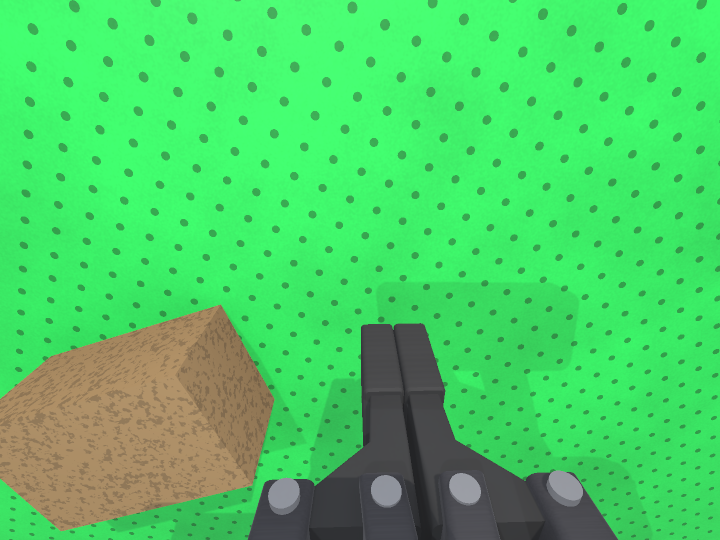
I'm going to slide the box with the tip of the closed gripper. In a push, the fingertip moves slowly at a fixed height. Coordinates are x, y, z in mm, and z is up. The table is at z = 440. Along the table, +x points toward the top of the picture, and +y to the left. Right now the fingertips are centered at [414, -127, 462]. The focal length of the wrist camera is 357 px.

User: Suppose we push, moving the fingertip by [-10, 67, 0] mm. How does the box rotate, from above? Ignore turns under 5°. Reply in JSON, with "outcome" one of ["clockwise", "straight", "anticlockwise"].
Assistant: {"outcome": "anticlockwise"}
